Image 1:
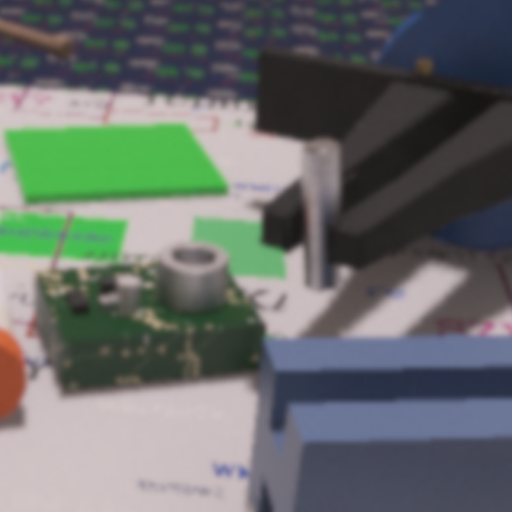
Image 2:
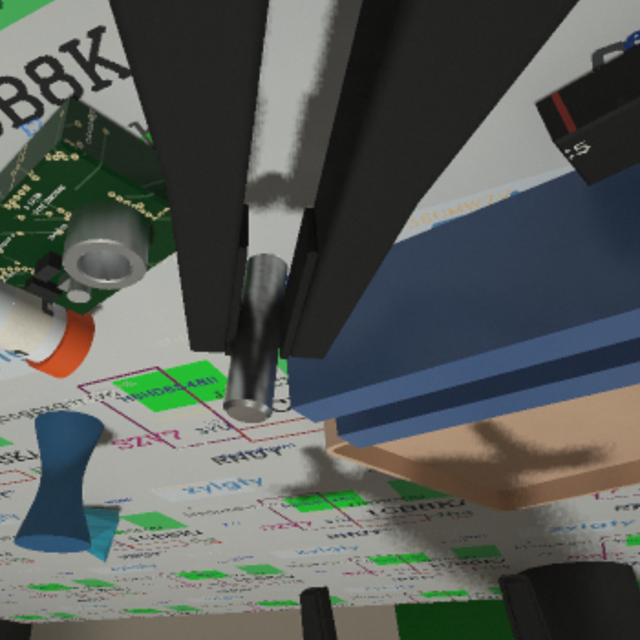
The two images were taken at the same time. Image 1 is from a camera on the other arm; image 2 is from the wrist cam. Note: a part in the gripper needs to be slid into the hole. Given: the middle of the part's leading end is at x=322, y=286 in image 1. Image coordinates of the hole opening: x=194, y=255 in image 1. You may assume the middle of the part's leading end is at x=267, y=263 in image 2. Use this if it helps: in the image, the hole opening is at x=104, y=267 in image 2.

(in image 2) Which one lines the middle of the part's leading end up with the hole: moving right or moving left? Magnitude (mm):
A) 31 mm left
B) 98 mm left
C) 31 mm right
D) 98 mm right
A

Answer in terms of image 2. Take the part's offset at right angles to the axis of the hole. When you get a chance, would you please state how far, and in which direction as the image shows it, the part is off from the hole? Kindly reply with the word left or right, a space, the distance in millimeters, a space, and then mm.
right 31 mm

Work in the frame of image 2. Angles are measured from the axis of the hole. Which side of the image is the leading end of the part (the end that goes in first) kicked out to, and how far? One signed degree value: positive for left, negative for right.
-9°

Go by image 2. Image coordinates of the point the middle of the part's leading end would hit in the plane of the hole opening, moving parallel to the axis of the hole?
x=267, y=260

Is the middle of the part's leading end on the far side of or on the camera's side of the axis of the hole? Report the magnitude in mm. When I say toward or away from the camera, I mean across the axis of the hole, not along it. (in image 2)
camera's side, 4 mm

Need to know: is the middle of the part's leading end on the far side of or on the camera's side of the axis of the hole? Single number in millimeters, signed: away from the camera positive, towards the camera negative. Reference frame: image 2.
-4

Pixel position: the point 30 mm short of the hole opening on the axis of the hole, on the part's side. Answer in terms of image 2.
x=86, y=411

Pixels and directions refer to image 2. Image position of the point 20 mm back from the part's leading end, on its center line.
x=254, y=354

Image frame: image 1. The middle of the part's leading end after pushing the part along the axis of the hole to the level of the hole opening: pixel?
x=321, y=289

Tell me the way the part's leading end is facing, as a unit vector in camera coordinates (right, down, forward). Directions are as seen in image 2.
[0.18, -0.78, 0.60]

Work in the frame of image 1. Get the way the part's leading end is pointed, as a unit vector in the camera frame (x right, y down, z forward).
[0.09, 0.86, 0.51]

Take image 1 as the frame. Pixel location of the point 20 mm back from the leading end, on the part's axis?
x=321, y=197
